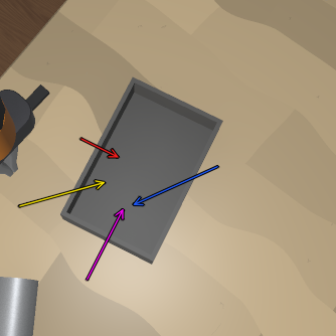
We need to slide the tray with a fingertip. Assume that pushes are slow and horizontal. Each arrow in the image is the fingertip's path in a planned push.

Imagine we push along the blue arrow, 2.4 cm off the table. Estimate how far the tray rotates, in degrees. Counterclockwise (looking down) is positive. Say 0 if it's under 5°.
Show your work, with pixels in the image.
The push goes from (217, 166) to (134, 204).
In the image, it goes mostly left.
The center of mass is at (142, 171).
The push's line passes below the center of mass.
Pushing left, below the center of mass, turns it clockwise.
Answer: -20
